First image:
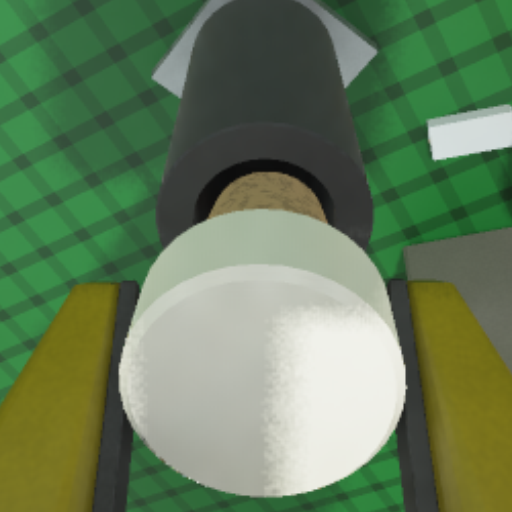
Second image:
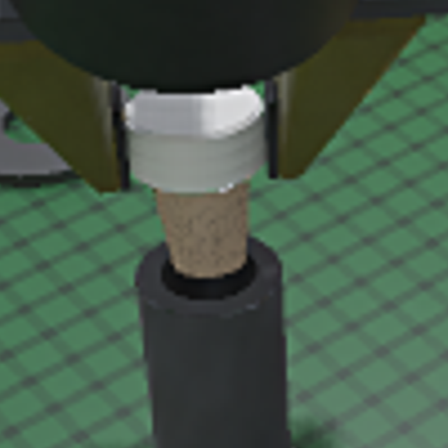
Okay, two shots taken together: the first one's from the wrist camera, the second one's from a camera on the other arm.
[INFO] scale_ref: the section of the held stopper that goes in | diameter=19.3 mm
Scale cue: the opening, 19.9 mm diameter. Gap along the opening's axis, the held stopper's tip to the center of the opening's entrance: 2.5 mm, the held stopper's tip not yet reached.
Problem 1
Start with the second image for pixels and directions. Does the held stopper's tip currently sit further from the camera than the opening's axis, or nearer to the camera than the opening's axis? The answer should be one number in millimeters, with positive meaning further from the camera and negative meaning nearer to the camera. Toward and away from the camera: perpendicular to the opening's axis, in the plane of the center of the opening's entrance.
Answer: 1.4

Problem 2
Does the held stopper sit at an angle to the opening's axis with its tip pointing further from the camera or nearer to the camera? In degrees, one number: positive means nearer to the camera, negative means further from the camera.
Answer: 5

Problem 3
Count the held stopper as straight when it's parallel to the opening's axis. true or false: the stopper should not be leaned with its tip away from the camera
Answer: false

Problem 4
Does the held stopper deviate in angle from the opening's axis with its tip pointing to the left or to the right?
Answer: right

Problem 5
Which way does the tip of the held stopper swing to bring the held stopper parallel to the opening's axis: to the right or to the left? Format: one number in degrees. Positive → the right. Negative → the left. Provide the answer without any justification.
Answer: -2
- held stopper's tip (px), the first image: (267, 223)
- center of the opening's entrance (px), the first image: (264, 222)
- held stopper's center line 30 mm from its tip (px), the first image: (262, 362)
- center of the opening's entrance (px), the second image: (209, 271)
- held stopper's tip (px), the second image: (209, 257)
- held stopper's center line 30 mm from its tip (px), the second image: (195, 127)
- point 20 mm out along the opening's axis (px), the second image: (202, 191)
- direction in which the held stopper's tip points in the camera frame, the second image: [0.01, 0.83, 0.56]
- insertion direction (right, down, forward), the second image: [-0.03, 0.78, 0.63]
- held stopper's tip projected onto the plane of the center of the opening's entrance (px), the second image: (210, 267)
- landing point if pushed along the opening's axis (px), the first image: (267, 213)

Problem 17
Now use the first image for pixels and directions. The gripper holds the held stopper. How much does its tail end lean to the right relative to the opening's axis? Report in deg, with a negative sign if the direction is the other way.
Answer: -1
